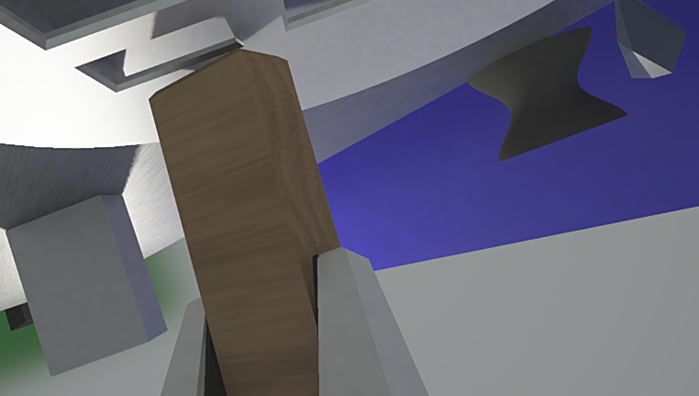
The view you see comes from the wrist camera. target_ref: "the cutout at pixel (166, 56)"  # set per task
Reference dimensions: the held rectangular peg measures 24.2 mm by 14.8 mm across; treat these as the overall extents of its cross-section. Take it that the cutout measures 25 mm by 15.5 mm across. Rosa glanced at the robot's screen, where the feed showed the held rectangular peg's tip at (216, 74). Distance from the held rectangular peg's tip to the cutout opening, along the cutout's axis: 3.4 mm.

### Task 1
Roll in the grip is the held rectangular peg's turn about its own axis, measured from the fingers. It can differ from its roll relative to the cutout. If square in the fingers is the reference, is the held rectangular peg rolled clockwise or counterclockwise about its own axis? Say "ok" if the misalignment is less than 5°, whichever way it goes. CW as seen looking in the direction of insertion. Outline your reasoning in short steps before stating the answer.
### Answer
Across its tip, its midline runs from (178, 93) to (258, 52)
Square in the fingers, that would run from (178, 93) to (258, 52)
So it's rolled about 0°
=> ok
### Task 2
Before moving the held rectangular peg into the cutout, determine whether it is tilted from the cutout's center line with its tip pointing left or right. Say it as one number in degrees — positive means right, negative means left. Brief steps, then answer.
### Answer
Tip at (216, 74)
50 mm back along its center line: (285, 322)
If it were straight, that would be at (302, 316)
The difference has a component of 18.3 px left
At about 5.31 px/mm, that's 18.3 / 5.31 = 3.4 mm
Its rear end leans asin(3.4 / 50) = 4° that way, so its tip points right
=> 4
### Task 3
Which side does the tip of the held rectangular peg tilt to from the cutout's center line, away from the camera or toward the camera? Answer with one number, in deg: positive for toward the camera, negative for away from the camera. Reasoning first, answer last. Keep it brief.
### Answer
If it were straight, the held rectangular peg would be seen about 71° from end-on
It's seen about 72° from end-on
Its rear end leans 72 - 71 = 1° away from the camera, so its tip points toward the camera
=> 1
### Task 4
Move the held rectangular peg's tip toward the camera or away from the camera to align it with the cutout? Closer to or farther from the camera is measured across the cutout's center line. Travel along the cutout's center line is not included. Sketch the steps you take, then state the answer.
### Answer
Tip at (216, 74), cutout at (166, 56)
Gap along the axis ≈ 3.4 mm
Pushed straight in, it lands at (210, 58)
Its miss has a component of 14.4 px away from the camera
Scale that way ≈ 1.96 px/mm
Offset = 14.4 / 1.96 = 7.3 mm
=> toward
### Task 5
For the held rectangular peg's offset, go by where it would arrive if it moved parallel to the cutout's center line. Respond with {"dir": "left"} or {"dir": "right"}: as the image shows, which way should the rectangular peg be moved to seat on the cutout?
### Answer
{"dir": "left"}
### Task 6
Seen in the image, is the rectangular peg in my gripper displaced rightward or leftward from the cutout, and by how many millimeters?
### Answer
Rightward, 7.6 mm
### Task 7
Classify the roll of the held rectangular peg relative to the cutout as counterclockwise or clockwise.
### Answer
counterclockwise
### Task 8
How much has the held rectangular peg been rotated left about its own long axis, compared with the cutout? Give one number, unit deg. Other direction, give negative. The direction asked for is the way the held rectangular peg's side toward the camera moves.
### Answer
31
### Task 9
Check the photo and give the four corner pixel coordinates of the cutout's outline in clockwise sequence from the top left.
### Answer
(82, 67), (223, 16), (239, 46), (118, 89)
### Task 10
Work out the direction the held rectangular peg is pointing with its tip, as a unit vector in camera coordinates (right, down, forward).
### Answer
[-0.28, -0.96, 0.07]
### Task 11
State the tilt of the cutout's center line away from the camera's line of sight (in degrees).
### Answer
68°
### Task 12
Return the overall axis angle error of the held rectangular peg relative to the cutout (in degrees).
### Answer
4°
